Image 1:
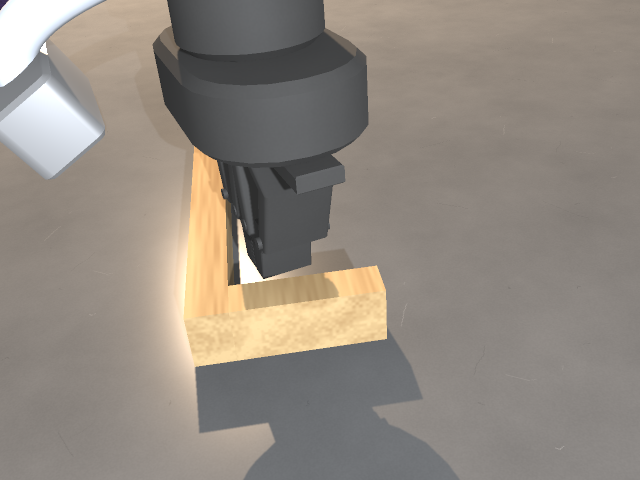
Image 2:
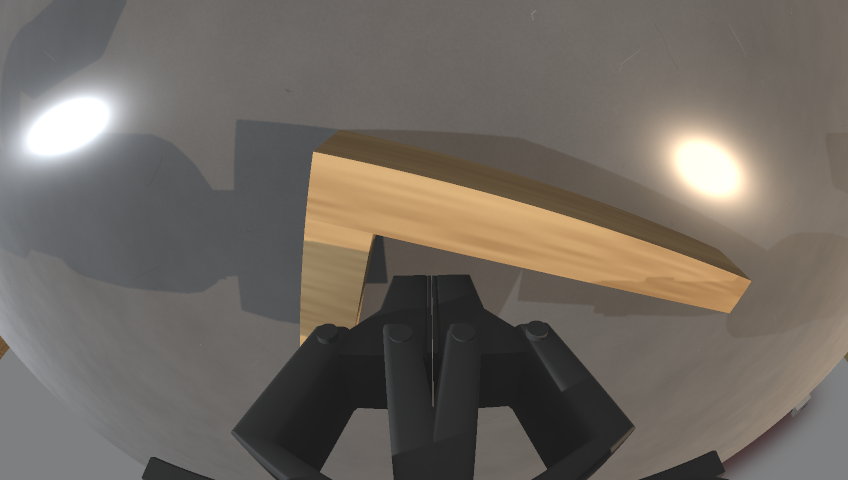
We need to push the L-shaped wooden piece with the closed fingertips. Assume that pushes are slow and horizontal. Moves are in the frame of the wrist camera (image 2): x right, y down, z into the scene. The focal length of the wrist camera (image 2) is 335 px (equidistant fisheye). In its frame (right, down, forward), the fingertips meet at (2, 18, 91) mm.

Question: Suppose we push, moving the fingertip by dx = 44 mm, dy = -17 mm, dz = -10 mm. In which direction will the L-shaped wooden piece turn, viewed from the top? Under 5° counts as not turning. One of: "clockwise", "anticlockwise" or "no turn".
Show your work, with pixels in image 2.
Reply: The push goes from (431, 305) to (599, 243).
In image 2, it goes mostly right.
The center of mass is at (525, 253). Projected to the push's height, it's at (532, 268).
The push's line passes through the center of mass.
Pushing right, through the center of mass, slides it with almost no turn.
Answer: no turn

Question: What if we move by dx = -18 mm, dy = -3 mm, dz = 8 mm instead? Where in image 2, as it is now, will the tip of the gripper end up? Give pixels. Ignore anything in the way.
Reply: (371, 291)
